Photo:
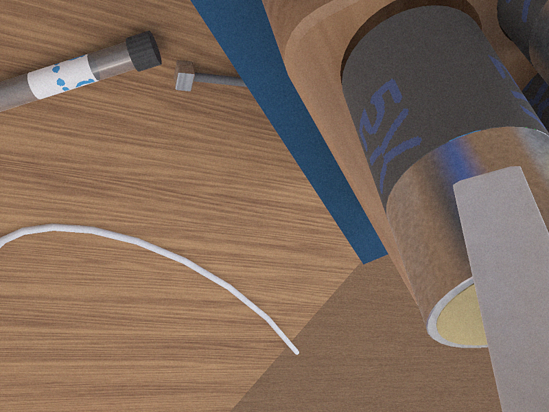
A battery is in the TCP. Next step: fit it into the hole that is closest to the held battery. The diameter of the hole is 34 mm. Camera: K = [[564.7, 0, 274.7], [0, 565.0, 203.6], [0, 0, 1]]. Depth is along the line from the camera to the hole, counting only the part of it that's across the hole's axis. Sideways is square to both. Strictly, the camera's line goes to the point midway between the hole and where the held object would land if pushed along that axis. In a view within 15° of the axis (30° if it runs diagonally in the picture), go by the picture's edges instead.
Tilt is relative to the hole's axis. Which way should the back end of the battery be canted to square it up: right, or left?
It should be canted right.
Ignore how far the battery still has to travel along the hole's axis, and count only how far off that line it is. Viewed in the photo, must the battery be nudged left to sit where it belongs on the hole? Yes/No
No
